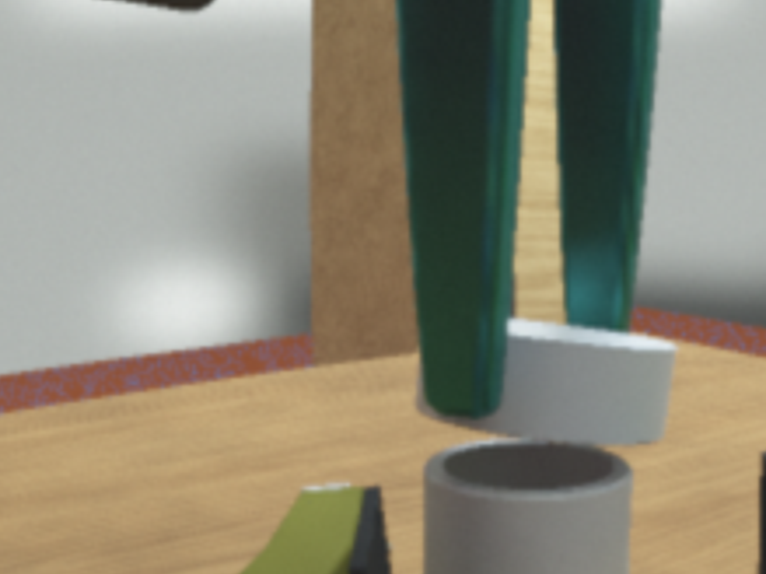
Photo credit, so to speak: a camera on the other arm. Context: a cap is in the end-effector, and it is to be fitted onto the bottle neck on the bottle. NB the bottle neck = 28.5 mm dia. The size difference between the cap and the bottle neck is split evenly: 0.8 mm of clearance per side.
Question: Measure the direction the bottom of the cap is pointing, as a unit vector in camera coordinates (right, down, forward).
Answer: [-0.12, 0.97, 0.20]
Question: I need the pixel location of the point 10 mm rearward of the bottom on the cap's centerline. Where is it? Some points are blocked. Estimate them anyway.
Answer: (548, 345)
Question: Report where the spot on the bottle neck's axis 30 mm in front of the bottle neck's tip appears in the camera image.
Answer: (532, 240)
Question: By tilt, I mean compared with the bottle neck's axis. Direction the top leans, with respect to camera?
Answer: Away from the camera.
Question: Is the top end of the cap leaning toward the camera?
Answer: No
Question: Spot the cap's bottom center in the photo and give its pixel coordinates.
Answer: (539, 420)
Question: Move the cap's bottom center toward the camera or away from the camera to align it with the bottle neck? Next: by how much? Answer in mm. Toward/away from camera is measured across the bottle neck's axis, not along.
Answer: Away, 0.7 mm
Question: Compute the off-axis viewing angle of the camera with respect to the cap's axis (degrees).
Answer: 82°
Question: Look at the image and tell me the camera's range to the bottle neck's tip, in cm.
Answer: 13.8 cm
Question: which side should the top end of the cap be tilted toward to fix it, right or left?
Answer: left
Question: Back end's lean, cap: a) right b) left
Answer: a
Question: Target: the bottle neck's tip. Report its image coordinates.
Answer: (528, 464)
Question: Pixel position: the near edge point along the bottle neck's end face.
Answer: (527, 494)
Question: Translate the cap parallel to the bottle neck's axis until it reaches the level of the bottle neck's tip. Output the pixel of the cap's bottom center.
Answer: (538, 465)
